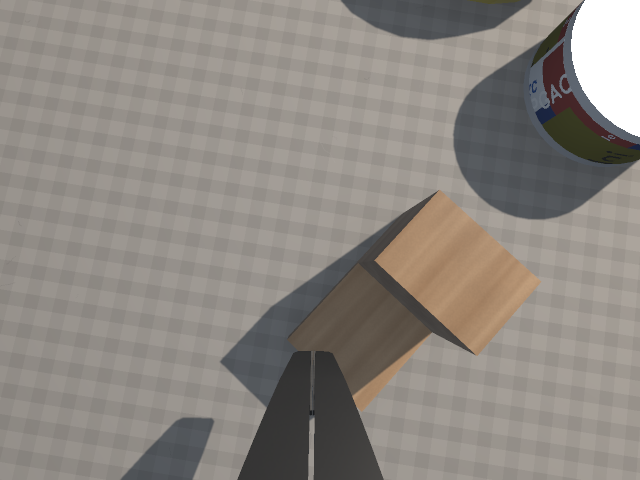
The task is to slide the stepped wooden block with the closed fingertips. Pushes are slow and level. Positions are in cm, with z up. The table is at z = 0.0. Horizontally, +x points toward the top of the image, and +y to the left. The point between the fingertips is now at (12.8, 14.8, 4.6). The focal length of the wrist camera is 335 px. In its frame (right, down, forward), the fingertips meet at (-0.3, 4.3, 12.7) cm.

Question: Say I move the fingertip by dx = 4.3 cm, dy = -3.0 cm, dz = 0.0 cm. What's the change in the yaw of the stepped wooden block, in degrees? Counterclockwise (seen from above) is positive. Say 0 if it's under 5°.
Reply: -20

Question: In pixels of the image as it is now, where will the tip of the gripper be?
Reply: (389, 241)

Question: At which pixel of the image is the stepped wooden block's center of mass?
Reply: (415, 285)

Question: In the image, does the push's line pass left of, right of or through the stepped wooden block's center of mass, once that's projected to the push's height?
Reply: Left of it

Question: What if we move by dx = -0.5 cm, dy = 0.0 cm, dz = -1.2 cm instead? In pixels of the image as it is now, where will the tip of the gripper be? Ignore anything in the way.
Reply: (313, 359)

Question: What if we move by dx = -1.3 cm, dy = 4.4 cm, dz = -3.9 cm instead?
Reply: (224, 361)

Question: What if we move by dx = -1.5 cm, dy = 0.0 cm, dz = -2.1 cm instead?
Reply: (313, 377)

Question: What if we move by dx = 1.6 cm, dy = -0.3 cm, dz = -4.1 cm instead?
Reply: (320, 302)

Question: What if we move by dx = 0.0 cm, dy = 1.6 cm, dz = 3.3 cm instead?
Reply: (256, 382)

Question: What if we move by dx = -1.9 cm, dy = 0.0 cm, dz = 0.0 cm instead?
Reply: (313, 405)

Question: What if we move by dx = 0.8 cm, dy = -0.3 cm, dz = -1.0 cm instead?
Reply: (321, 327)
